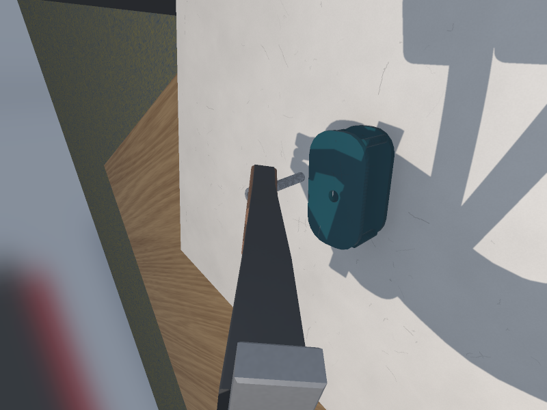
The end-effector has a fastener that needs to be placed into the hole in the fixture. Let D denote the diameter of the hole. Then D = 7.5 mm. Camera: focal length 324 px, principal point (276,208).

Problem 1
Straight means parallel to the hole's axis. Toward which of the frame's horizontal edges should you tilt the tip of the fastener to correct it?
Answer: Toward the bottom edge
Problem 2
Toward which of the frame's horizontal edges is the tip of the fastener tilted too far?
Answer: Toward the top edge
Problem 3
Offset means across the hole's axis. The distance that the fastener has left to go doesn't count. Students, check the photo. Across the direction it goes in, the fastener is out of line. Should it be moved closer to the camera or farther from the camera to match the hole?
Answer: Closer
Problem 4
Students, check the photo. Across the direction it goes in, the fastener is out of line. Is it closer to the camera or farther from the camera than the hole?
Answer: Farther
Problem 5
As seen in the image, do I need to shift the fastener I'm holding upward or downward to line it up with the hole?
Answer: downward
